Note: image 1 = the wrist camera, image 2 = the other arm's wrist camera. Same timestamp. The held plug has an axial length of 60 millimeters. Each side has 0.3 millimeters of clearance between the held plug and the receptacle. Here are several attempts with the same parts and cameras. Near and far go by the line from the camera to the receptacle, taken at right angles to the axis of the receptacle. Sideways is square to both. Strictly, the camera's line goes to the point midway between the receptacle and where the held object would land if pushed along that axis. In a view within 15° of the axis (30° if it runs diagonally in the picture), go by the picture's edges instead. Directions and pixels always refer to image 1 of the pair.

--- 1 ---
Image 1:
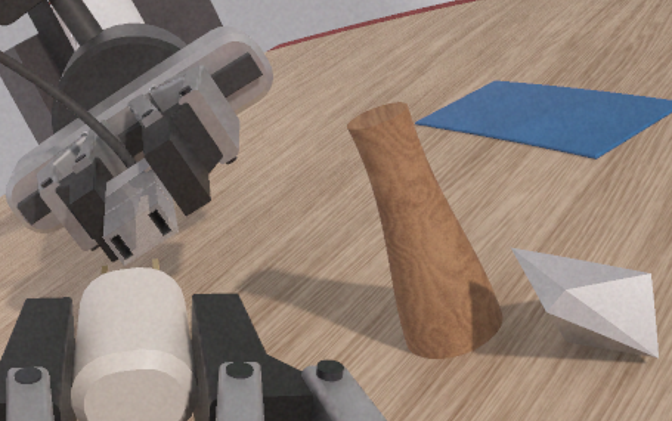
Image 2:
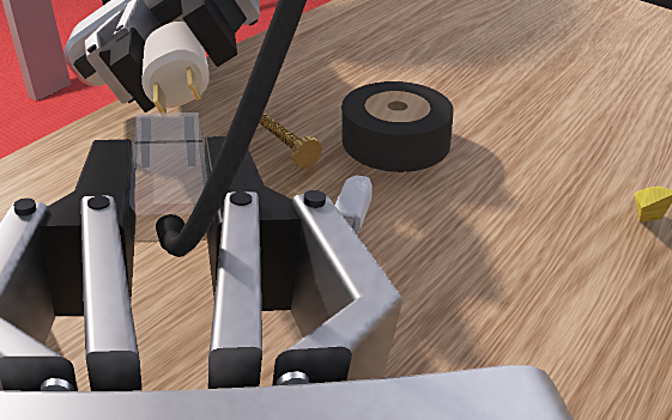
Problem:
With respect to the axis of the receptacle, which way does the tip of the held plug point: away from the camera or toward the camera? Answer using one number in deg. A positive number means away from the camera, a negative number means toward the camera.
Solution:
0
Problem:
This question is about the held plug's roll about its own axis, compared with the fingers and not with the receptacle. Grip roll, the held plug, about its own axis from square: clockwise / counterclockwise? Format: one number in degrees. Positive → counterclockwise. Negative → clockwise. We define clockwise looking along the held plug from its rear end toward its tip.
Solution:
7
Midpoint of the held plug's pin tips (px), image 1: (131, 273)

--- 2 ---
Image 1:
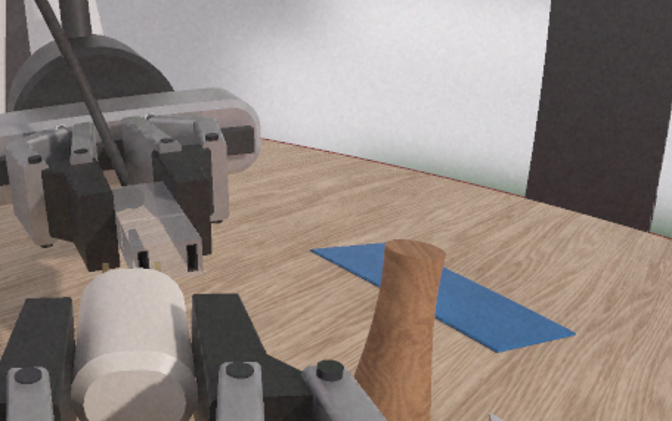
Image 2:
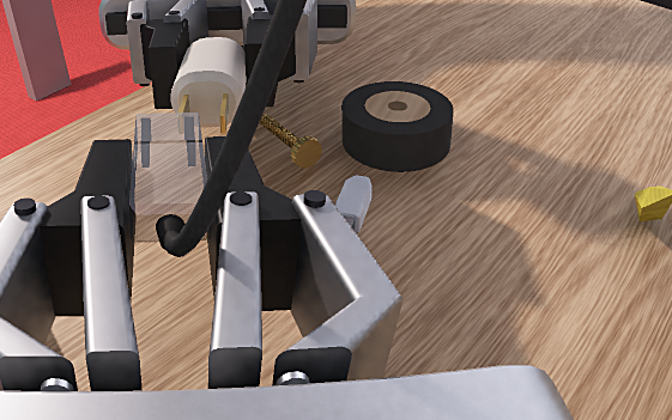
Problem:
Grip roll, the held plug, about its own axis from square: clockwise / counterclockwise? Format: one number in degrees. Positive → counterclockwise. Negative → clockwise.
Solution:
0
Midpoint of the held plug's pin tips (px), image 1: (131, 272)

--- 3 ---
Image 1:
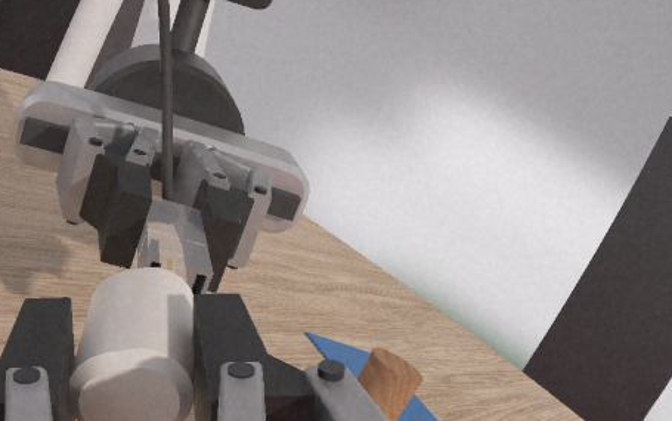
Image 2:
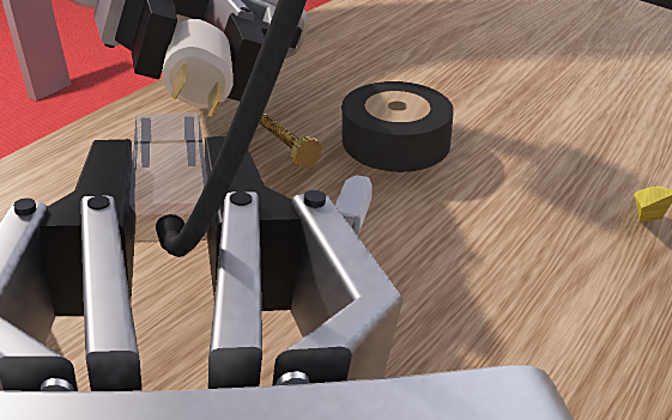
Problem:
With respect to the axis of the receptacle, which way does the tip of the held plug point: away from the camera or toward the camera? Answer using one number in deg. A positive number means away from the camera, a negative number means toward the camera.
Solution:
1
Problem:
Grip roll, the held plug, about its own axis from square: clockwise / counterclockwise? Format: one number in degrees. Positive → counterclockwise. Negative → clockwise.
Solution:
11
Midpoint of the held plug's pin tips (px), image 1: (147, 273)
